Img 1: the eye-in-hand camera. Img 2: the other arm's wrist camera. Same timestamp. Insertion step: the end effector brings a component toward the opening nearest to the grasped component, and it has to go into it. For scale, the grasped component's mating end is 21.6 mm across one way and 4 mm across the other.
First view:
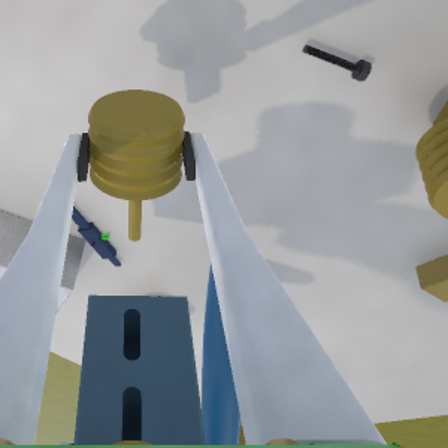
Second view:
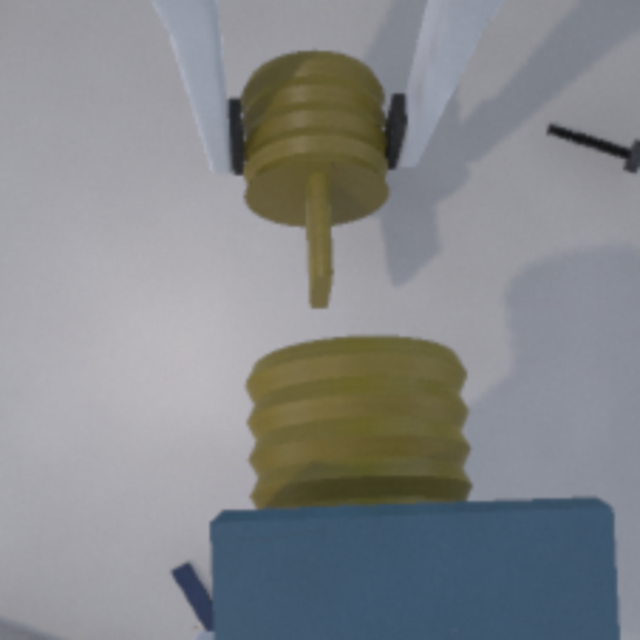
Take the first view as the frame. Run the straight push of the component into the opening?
Yes. It's lined up and straight, so push it straight in.
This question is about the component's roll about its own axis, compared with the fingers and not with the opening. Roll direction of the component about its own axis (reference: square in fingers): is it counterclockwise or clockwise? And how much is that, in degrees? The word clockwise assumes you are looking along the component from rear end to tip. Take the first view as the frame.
0 deg
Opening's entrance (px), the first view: (132, 333)
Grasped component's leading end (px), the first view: (134, 221)
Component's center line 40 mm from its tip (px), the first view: (136, 111)
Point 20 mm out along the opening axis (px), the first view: (132, 293)
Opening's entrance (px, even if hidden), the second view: (331, 558)
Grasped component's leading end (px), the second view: (321, 293)
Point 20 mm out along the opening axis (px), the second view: (327, 458)
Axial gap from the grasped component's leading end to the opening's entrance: 52.6 mm
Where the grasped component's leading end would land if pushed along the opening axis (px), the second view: (332, 558)
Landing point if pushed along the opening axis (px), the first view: (132, 334)
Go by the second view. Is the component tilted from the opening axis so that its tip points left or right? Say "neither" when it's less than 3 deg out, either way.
neither
